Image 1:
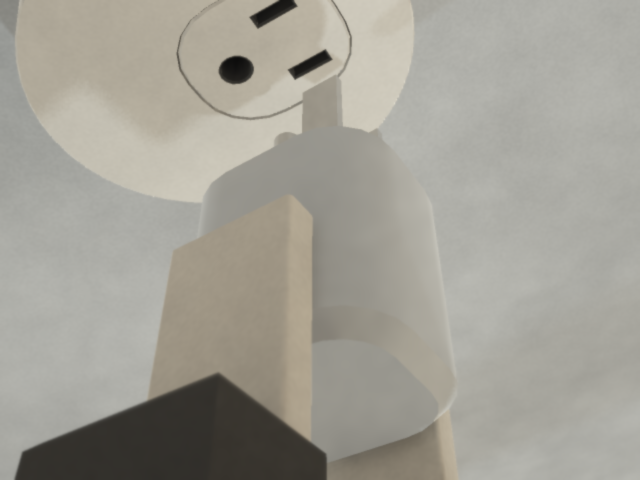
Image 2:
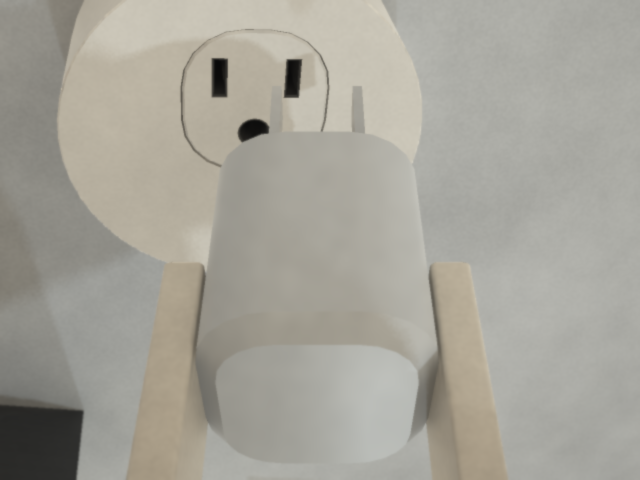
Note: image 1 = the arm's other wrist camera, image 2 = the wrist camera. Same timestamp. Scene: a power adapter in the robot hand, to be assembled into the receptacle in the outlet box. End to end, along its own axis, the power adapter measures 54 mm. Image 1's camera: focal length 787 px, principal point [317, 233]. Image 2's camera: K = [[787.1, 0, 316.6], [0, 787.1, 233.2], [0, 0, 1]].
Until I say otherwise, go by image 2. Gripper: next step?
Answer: Swing the power adapter's rear end 9° right and 5° toward the camera, pivoting on its tip. Turn it 6° clockwise, as seen from its rear end. Move the power adapter 9.5 mm left. Then push it straight in.

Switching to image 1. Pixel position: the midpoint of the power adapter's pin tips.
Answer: [316, 126]

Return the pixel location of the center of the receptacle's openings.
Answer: [266, 53]

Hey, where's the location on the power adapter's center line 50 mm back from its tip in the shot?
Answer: [316, 382]

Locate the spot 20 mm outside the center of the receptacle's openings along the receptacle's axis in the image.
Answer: [283, 133]

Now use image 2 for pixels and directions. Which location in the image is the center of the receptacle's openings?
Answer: [255, 104]

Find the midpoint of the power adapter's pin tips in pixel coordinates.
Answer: [317, 126]

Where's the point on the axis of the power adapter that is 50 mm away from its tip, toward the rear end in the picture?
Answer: [317, 382]

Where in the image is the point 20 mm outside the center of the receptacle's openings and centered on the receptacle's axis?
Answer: [266, 168]

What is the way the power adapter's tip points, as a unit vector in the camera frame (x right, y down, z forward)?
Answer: [0.00, -0.72, 0.69]

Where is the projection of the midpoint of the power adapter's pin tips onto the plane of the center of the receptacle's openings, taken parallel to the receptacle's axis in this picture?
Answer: [307, 91]

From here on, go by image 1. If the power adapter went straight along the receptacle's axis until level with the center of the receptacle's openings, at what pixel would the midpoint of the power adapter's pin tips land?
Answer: [305, 81]
